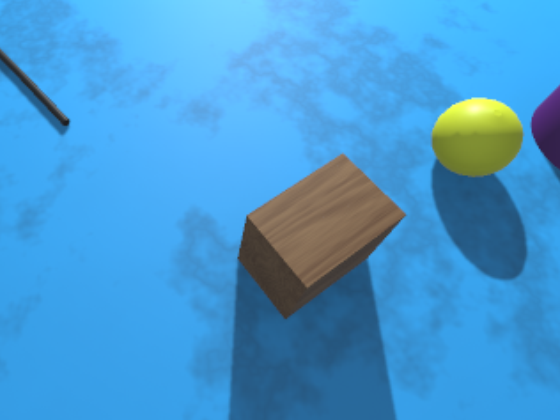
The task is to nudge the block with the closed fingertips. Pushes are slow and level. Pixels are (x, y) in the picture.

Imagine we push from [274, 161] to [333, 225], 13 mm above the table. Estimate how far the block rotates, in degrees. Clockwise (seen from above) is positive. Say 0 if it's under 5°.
57
